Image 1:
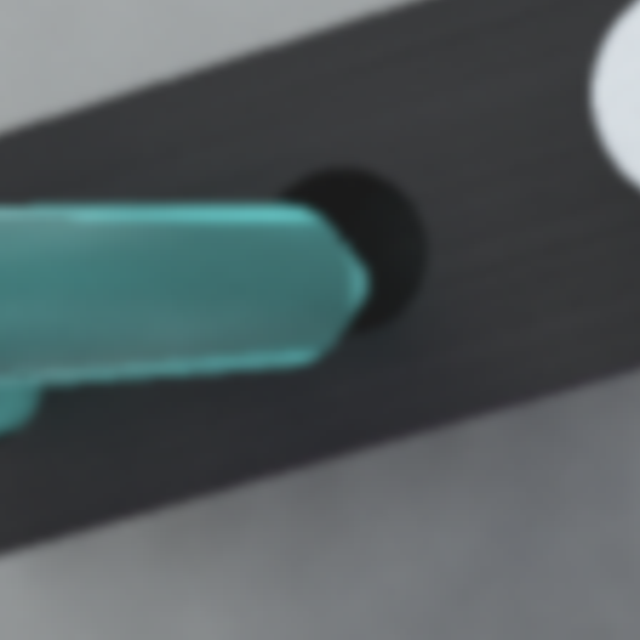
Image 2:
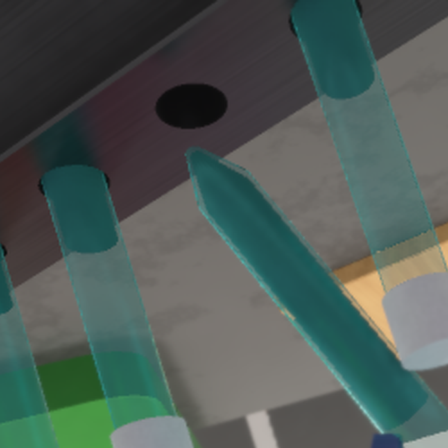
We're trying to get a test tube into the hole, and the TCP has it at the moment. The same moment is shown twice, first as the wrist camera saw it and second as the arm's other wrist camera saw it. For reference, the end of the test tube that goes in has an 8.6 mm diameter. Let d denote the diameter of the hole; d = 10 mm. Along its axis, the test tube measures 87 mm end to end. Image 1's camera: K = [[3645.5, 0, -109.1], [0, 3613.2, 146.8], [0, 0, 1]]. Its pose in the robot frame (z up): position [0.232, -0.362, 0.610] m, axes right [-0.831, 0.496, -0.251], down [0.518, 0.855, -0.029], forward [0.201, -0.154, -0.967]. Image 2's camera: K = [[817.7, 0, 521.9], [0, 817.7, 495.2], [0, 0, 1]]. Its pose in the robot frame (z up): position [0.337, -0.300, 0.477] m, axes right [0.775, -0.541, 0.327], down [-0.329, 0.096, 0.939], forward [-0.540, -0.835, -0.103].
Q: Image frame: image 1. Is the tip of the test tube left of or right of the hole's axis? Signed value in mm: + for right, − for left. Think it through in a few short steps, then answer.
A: Tip at (349, 283), hole at (342, 251)
Gap along the axis ≈ 7.7 mm
Pushed straight in, it lands at (366, 282)
Its miss has a component of 23.7 px right
Scale that way ≈ 17.19 px/mm
Offset = 23.7 / 17.19 = 1.4 mm
=> 1.4
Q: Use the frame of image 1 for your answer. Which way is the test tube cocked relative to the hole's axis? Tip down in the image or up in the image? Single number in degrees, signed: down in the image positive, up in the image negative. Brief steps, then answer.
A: Tip at (349, 283)
30 mm back along its center line: (62, 294)
If it were straight, that would be at (268, 288)
The difference has a component of 7.2 px down in the image
At about 20.36 px/mm, that's 7.2 / 20.36 = 0.4 mm
Its tail end leans asin(0.4 / 30) = 1° that way, so its tip points up in the image
=> -1
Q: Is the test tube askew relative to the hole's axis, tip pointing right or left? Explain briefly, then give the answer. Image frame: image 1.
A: Tip at (349, 283)
30 mm back along its center line: (62, 294)
If it were straight, that would be at (268, 288)
The difference has a component of 212.7 px left
At about 20.25 px/mm, that's 212.7 / 20.25 = 10.5 mm
Its tail end leans asin(10.5 / 30) = 20° that way, so its tip points right
=> right
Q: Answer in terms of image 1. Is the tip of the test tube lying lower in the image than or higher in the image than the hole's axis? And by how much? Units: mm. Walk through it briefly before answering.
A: Tip at (349, 283), hole at (342, 251)
Gap along the axis ≈ 7.7 mm
Pushed straight in, it lands at (366, 282)
Its miss has a component of 31.1 px down in the image
Scale that way ≈ 17.05 px/mm
Offset = 31.1 / 17.05 = 1.8 mm
=> 1.8 mm lower
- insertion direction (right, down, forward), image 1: [0.25, 0.03, 0.97]
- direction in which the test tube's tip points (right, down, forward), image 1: [0.57, 0.01, 0.82]
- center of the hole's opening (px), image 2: (192, 106)
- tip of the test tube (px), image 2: (192, 152)
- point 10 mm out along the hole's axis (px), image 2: (212, 169)
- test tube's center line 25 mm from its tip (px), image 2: (300, 283)
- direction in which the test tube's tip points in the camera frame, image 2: [-0.64, -0.76, 0.12]
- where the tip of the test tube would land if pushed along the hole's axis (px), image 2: (177, 102)
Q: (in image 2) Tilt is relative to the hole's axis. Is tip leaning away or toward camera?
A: away
